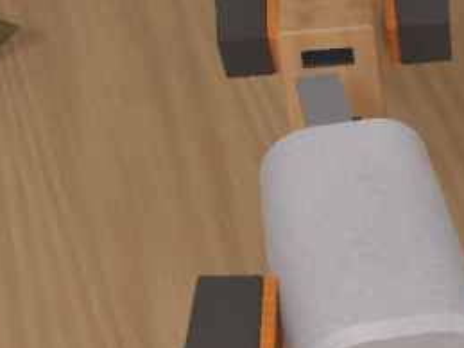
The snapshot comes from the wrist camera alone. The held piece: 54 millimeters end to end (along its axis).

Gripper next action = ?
Swing the held piece's tail end 11 deg left and 5 deg to the near side, pivoting on its tip. Turn it 3 deg counterclockwise, as seen from its tail end. Shift the held piece 2 mm right and 1 mm to the far side. Then guide it straight in.
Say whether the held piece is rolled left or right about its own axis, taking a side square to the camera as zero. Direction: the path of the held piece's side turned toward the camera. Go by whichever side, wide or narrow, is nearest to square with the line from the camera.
Right
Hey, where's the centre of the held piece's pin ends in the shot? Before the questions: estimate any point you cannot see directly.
(318, 110)
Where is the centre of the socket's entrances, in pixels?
(332, 92)
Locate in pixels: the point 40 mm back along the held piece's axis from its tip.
(376, 322)
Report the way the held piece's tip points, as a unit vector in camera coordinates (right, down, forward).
[-0.09, -0.51, 0.86]
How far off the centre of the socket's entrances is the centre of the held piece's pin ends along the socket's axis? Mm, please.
7 mm
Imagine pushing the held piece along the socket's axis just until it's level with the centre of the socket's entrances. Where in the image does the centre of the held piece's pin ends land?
(318, 85)
